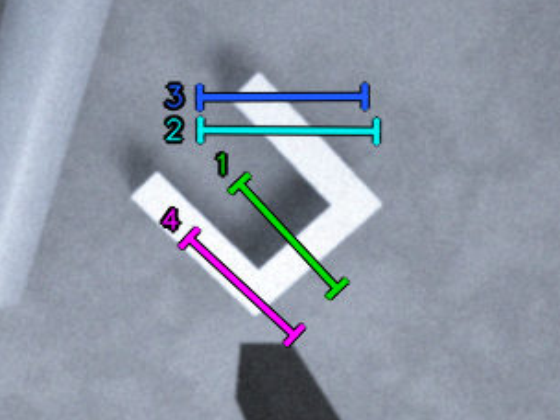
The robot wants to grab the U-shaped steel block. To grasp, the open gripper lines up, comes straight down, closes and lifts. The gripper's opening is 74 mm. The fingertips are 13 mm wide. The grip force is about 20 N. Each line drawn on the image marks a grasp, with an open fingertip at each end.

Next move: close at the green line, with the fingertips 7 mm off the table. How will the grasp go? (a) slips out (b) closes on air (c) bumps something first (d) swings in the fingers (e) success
e
